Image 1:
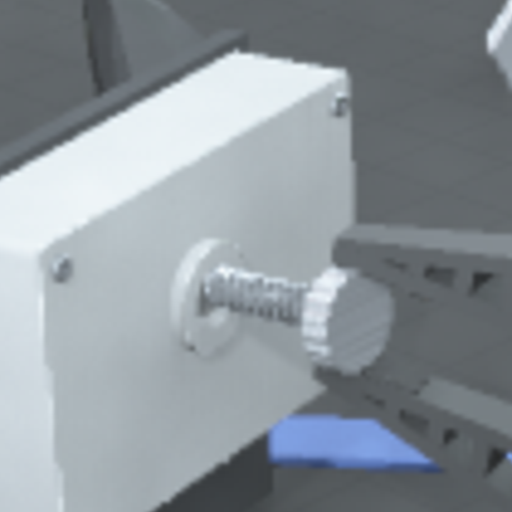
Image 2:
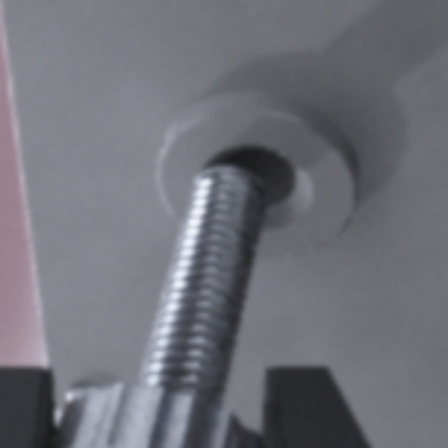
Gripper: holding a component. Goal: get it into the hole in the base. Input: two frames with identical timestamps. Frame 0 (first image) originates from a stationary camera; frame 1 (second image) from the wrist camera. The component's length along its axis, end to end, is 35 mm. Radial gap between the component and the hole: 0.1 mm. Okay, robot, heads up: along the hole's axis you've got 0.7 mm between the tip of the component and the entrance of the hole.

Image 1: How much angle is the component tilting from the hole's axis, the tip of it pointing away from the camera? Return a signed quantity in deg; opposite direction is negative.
8
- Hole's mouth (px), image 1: [215, 298]
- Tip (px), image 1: [218, 286]
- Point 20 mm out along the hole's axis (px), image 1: [304, 318]
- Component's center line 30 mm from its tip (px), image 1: [339, 316]
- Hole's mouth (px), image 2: [255, 188]
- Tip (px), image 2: [231, 189]
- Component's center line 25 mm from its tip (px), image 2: [177, 402]
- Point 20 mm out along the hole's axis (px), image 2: [228, 337]
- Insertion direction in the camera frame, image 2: [0.19, -0.55, 0.81]
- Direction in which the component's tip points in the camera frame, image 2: [0.24, -0.65, 0.72]
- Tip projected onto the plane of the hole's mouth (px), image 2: [232, 185]
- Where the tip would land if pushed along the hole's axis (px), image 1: [215, 285]
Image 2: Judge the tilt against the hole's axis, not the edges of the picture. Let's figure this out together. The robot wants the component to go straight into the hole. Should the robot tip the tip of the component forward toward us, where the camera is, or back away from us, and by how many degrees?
Back away from us, 8 degrees.
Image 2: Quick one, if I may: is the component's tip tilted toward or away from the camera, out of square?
Toward
